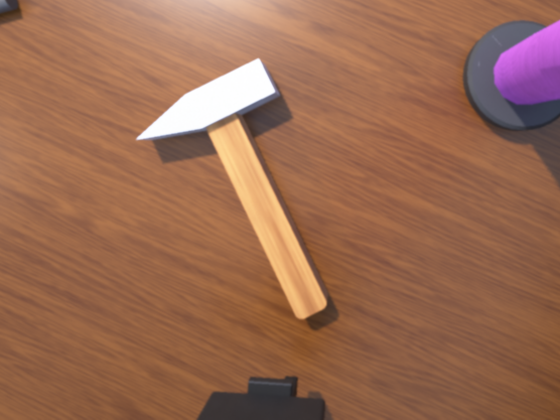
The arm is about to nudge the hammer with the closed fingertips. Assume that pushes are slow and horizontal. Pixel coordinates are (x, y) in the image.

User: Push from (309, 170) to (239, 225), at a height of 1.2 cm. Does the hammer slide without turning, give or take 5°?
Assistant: No
